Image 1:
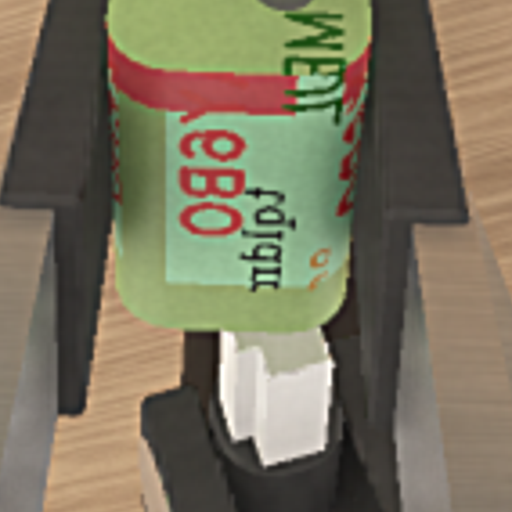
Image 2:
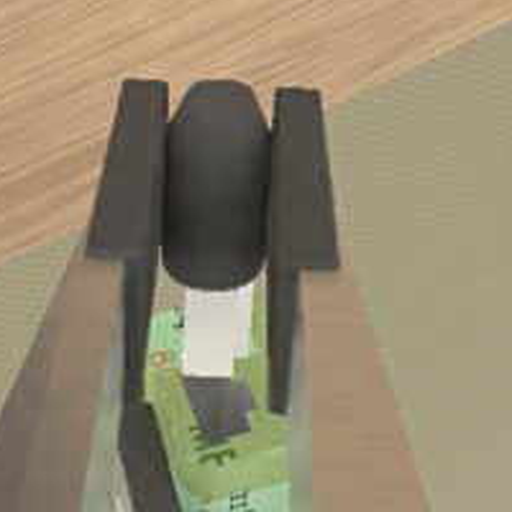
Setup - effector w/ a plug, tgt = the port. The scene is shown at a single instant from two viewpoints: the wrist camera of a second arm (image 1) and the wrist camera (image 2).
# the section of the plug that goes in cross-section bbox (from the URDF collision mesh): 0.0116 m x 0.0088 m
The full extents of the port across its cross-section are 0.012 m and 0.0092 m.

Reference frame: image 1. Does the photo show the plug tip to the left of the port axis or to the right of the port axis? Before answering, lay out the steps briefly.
Leading end at (282, 318), port at (270, 243)
Gap along the axis ≈ 11.5 mm
Pushed straight in, it lands at (287, 243)
Its miss has a component of 16.6 px right
Scale that way ≈ 10.5 px/mm
Offset = 16.6 / 10.5 = 1.6 mm
Final answer: Right
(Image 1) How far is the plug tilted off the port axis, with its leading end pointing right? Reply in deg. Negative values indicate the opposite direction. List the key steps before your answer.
Leading end at (282, 318)
30 mm back along its center line: (271, 487)
If it were straight, that would be at (271, 487)
The difference has a component of 0.0 px left
At about 9.07 px/mm, that's 0.0 / 9.07 = 0.0 mm
Its rear end leans asin(0.0 / 30) = 0° that way
Final answer: 0
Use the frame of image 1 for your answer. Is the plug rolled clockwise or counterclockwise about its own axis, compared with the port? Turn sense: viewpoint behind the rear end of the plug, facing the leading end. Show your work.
Across its leading end, its midline runs from (240, 328) to (324, 307)
Matched to the port, that would run from (238, 316) to (326, 319)
So it's rolled about 18° clockwise
Final answer: Clockwise
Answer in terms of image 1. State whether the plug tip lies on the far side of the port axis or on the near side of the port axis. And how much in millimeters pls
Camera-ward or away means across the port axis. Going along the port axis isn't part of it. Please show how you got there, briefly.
Image 1: leading end at (282, 318), port at (270, 243)
Image 2: leading end at (207, 343), port at (215, 403)
Let g be the gap along the axis, d the offset away from image 1's camera, and s the offset to the right in image 1
s ≈ 1.6 mm
In image 1 it looks 6.9 mm out along the axis: 0.61 g - 0.79 d + 0.01 s = 6.9
In image 2 it looks 7.3 mm out along the axis: 0.67 g + 0.68 d - 0.3 s = 7.3
Solving: g = 11.5 mm, d = 0.1 mm
Final answer: Far side, 0.1 mm
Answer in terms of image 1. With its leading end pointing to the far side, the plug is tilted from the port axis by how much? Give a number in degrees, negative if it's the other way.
0
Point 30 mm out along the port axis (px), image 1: (260, 427)
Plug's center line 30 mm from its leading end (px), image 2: (217, 163)
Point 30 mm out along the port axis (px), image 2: (225, 234)
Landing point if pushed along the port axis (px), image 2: (204, 405)
